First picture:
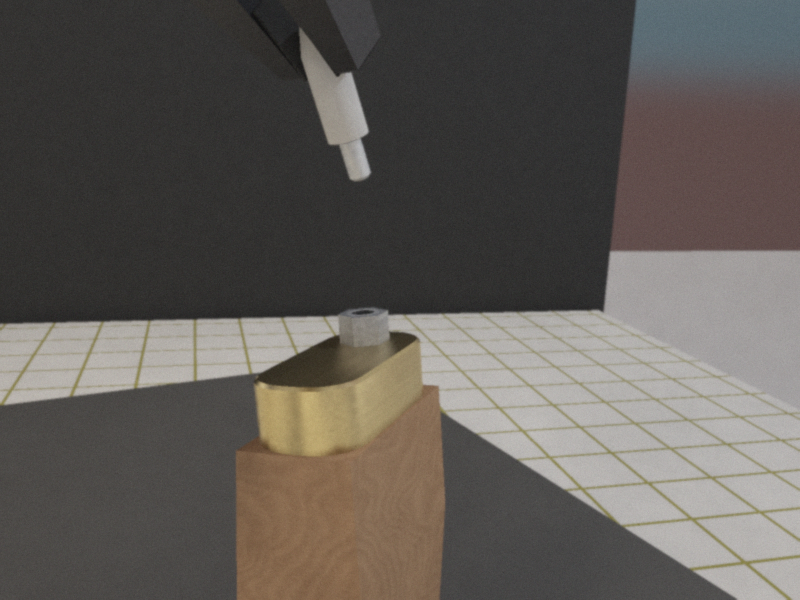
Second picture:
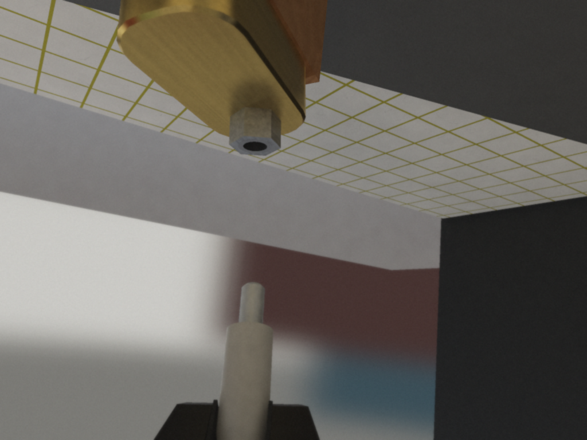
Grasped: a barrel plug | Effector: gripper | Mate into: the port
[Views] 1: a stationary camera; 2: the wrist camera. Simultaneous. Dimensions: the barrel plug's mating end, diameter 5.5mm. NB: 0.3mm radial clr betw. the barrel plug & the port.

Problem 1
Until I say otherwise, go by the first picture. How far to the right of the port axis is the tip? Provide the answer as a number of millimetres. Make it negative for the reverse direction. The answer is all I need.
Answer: 1.9
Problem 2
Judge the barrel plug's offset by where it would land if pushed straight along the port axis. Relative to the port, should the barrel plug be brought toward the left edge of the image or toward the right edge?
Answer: It should be brought toward the left edge.
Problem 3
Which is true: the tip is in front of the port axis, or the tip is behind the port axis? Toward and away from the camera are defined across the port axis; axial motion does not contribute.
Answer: Behind
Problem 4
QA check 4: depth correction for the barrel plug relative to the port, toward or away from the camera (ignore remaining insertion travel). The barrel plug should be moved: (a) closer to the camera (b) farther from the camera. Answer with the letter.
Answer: a
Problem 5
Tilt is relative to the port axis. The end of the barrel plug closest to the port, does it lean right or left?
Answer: It leans right.
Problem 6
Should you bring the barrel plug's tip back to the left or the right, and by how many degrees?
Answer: The left, 13°
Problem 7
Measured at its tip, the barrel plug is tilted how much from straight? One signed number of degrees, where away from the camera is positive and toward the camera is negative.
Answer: +15°
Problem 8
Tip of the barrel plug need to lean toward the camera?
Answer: Yes
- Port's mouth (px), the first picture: [362, 312]
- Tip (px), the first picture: [361, 178]
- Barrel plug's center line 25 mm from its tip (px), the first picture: [331, 81]
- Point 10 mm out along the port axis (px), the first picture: [360, 274]
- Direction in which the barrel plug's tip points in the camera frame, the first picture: [0.26, 0.86, 0.43]
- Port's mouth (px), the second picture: [255, 146]
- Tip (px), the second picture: [253, 285]
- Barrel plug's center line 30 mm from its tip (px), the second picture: [243, 421]
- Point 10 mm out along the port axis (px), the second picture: [254, 184]
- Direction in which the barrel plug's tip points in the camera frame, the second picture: [0.02, -0.83, 0.56]
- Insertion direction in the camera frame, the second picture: [0.00, -0.97, 0.25]
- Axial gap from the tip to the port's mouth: 34.5 mm
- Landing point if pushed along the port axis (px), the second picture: [256, 150]
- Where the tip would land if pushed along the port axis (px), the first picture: [370, 310]
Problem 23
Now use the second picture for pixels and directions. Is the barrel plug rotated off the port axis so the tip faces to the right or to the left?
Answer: Right
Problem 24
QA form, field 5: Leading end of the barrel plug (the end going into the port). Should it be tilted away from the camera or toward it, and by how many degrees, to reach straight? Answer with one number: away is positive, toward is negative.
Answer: -19°
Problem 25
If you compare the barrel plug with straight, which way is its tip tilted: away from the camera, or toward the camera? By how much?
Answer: Away from the camera, 19 degrees
